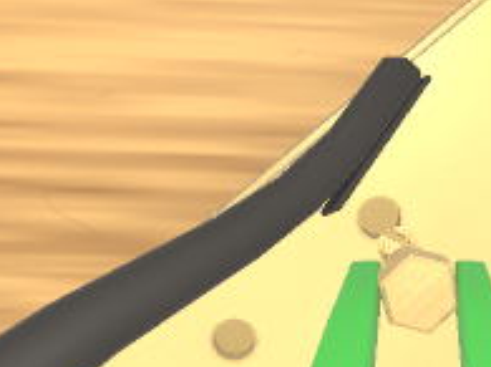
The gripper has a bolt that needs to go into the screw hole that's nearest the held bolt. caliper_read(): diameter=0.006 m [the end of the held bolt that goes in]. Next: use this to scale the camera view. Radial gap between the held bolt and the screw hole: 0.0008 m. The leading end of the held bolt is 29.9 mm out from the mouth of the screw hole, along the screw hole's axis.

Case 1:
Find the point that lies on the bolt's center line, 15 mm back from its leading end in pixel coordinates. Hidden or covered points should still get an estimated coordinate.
(409, 270)

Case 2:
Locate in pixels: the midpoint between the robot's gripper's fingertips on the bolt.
(417, 277)

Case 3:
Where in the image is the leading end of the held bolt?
(396, 244)

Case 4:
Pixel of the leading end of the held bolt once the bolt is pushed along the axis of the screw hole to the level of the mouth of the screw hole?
(381, 203)

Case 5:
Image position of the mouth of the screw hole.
(380, 220)

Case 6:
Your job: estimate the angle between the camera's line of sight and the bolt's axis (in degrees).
15

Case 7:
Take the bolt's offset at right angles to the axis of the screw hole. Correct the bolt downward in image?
Yes

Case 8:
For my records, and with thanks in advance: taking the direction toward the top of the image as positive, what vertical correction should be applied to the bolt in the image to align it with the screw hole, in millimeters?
-2.9 mm

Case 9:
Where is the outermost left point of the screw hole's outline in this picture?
(359, 220)

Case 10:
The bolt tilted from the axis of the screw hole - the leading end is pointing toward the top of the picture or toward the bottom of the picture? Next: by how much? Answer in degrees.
0°
